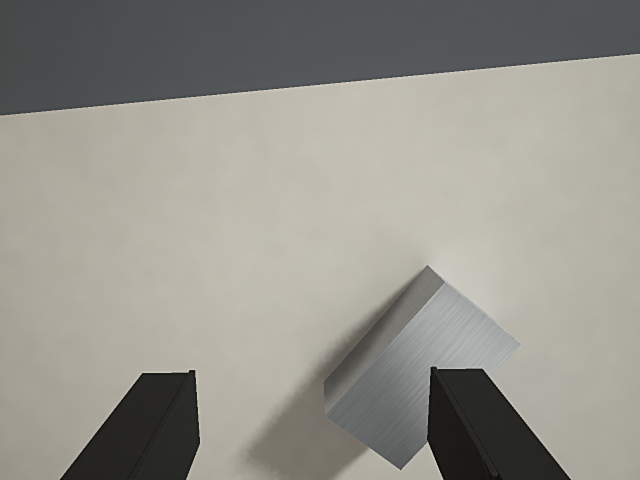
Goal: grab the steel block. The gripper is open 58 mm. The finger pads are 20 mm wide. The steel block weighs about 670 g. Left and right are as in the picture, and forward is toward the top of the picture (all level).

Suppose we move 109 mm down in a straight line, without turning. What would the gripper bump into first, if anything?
The steel block
